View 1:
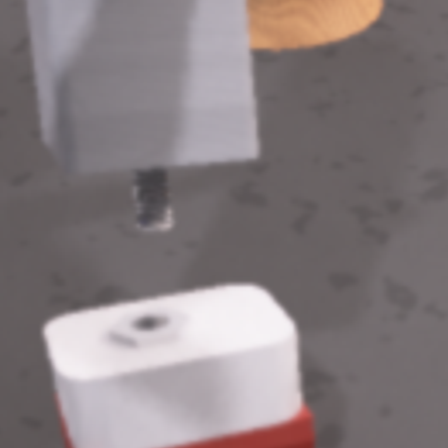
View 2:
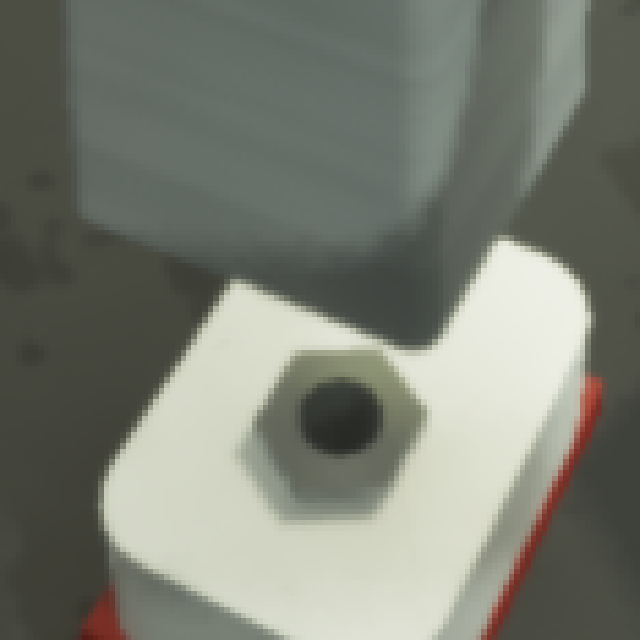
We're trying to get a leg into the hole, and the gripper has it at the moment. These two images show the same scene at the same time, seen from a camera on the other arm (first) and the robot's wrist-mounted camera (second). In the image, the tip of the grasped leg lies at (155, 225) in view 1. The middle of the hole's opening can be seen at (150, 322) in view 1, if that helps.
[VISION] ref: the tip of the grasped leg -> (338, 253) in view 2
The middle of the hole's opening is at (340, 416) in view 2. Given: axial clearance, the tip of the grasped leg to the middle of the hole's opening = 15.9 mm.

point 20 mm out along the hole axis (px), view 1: (131, 207)
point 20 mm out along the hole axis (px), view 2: (337, 264)
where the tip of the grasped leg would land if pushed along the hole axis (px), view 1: (168, 315)
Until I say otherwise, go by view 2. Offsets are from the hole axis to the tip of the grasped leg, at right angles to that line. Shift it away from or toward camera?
Toward
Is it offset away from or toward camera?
Away
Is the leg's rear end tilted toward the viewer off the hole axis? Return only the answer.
no
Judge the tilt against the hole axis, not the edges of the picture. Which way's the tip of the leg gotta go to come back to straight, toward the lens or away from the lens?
Away
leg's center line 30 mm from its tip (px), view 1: (135, 30)
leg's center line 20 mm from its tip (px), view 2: (335, 71)
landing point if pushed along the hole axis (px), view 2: (340, 373)
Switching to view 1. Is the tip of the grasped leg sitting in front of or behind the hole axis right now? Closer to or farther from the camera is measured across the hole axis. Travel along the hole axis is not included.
behind
